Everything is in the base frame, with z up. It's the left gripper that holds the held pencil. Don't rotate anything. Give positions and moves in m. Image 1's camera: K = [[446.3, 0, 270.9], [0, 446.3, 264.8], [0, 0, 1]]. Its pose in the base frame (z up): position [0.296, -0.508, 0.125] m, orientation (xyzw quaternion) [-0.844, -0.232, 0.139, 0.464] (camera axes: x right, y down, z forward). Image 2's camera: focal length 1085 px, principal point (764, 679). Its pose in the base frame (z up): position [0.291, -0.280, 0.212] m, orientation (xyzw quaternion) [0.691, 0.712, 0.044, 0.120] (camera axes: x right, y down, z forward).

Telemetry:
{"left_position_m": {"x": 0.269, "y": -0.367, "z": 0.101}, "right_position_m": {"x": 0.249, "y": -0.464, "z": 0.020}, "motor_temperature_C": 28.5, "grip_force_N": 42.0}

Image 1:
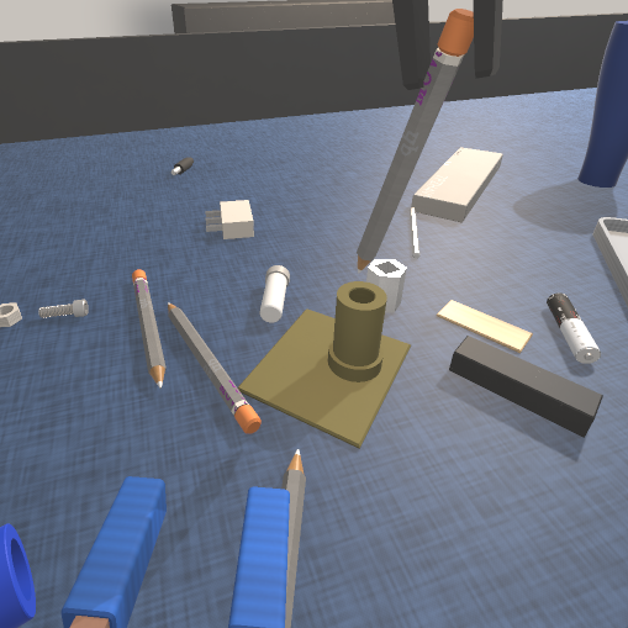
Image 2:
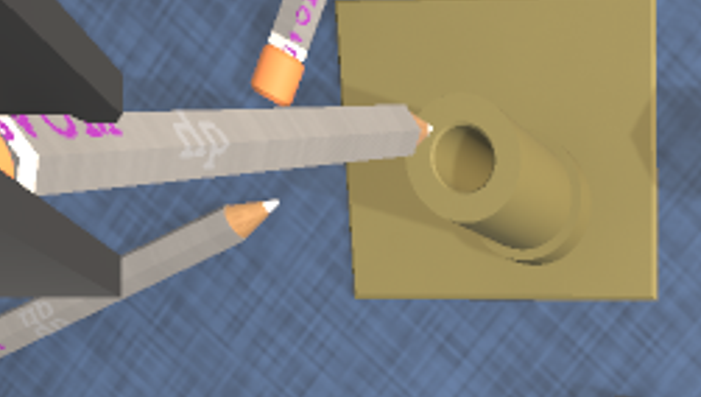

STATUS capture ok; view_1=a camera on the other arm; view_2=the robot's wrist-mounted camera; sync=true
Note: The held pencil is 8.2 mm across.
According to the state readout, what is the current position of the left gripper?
{"x": 0.269, "y": -0.367, "z": 0.101}
